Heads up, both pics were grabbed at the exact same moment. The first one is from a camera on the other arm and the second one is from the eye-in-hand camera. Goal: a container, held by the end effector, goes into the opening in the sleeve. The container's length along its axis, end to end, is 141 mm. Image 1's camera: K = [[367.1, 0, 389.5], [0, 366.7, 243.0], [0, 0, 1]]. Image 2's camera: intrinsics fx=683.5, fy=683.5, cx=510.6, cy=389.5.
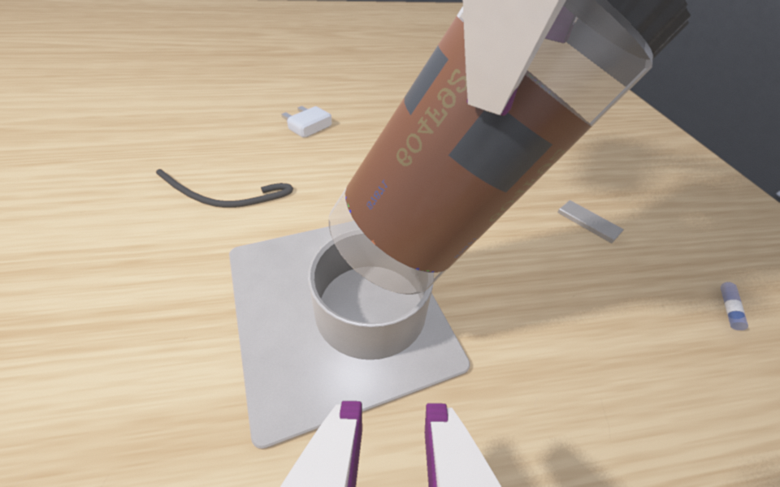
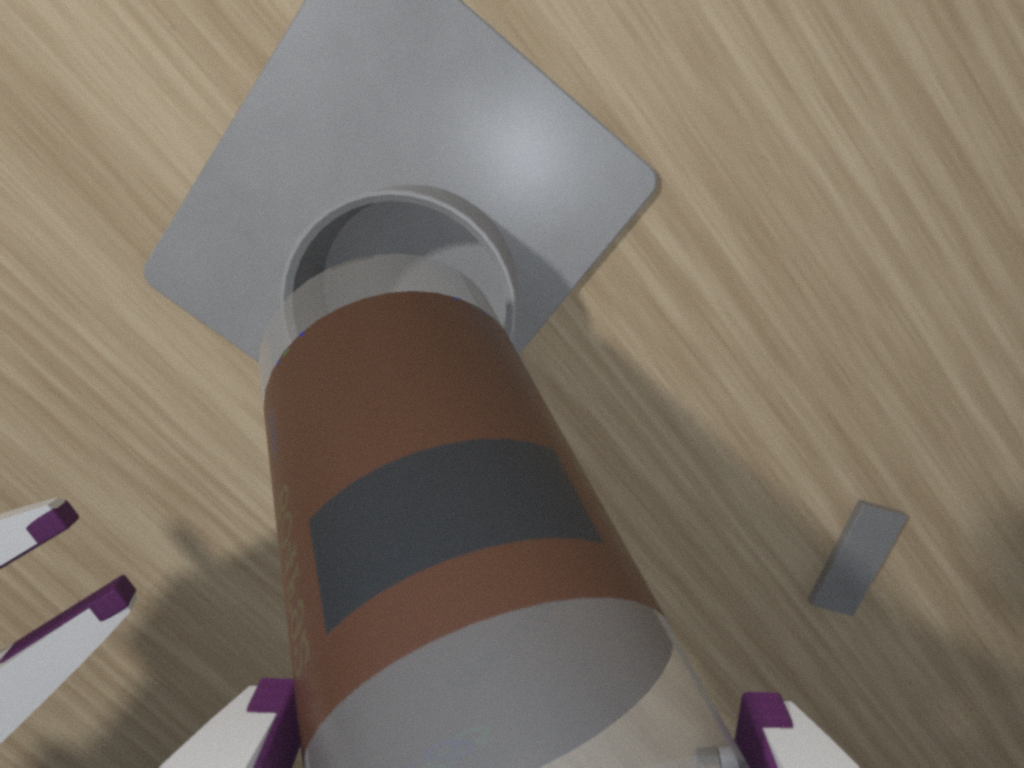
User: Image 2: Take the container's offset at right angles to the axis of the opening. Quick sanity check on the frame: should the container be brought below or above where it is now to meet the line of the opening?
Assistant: Above
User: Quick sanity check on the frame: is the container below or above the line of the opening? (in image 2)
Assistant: Below
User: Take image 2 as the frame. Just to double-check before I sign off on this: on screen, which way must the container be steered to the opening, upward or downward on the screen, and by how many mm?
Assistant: Upward, 6.3 mm
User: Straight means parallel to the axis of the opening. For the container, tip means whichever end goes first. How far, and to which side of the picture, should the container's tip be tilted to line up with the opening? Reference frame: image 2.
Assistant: 20° to the right
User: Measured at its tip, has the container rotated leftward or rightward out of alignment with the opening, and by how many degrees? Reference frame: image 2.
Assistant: Leftward, 20°
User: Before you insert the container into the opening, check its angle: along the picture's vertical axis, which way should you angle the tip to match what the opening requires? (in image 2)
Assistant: Down
